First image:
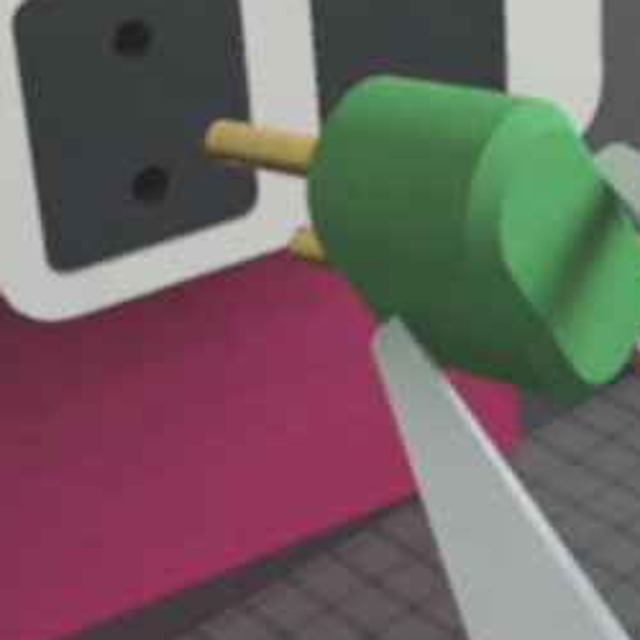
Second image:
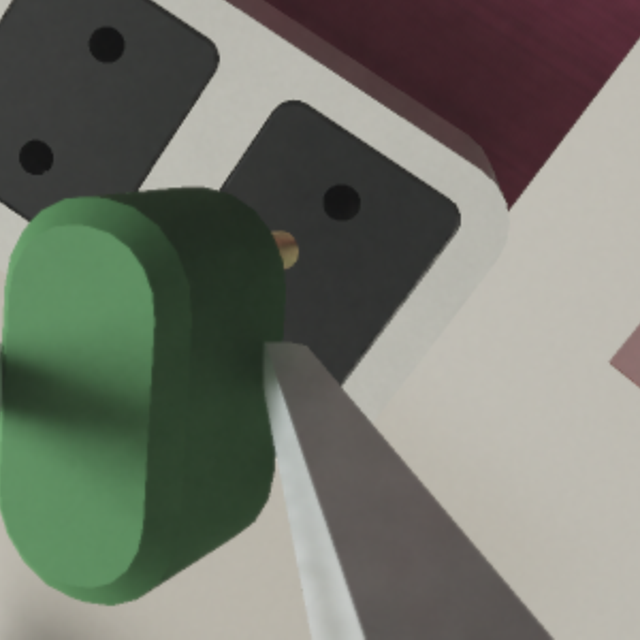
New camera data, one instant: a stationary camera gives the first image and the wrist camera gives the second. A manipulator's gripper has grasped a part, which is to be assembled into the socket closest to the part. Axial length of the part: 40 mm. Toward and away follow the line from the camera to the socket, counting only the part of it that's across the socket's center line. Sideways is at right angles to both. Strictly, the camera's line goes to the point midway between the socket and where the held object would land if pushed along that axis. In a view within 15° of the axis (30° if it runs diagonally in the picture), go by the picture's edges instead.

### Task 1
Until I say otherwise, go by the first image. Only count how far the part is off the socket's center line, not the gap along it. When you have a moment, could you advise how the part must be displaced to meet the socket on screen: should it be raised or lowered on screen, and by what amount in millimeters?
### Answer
Lowered, 0.6 mm
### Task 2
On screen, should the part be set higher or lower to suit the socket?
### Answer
lower
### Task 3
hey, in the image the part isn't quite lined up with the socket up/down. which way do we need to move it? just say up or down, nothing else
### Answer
down
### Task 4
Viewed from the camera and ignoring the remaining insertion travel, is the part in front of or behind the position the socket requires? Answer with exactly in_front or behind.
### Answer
in_front
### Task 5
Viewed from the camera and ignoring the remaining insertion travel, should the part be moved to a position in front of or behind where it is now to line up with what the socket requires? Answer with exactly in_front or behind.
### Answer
behind
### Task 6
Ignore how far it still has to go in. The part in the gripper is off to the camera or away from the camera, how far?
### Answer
To the camera, 0.8 mm.
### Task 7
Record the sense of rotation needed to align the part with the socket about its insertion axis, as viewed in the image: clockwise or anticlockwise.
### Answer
clockwise
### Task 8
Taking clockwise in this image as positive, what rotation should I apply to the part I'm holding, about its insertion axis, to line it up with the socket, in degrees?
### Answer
+32°
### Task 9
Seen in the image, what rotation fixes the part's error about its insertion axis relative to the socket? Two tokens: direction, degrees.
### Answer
clockwise 32
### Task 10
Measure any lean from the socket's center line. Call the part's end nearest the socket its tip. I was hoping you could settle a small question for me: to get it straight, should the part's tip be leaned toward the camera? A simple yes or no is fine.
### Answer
No
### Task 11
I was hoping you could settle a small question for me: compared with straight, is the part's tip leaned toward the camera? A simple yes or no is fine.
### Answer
Yes
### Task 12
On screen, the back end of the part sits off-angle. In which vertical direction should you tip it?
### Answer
Down
